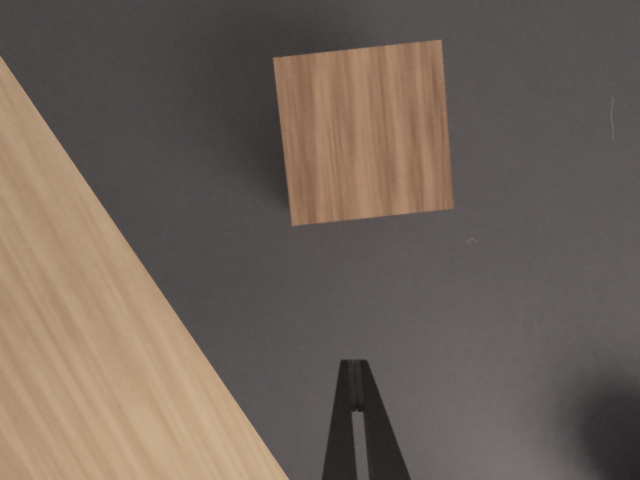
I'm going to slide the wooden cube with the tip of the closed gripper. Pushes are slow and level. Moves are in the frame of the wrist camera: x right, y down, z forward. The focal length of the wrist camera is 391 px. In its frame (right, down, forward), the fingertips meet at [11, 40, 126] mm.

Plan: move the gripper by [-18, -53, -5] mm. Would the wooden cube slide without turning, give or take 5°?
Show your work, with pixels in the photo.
The push goes from [353, 363] to [295, 196].
In the photo, it goes mostly up.
The center of mass is at [356, 146]. Projected to the push's height, it's at [363, 137].
The push's line passes left of the center of mass.
Pushing up, left of the center of mass, turns it clockwise.
Answer: No.
